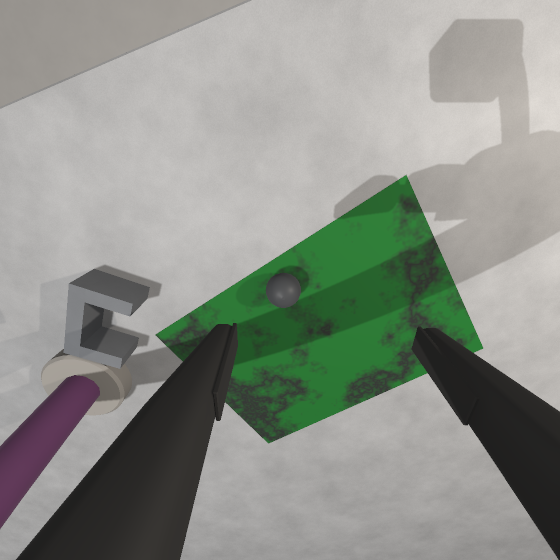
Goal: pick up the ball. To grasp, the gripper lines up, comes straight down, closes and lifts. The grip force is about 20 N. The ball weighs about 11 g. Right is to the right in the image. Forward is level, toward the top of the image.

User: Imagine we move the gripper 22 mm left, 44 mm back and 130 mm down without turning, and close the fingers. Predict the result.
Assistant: It's held firmly, and lifts cleanly.

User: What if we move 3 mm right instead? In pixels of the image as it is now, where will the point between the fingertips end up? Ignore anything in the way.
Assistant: [332, 336]

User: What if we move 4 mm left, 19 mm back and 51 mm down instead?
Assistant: [303, 310]

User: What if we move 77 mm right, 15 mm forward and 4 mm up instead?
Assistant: [538, 309]

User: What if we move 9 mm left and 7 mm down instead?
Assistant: [301, 326]
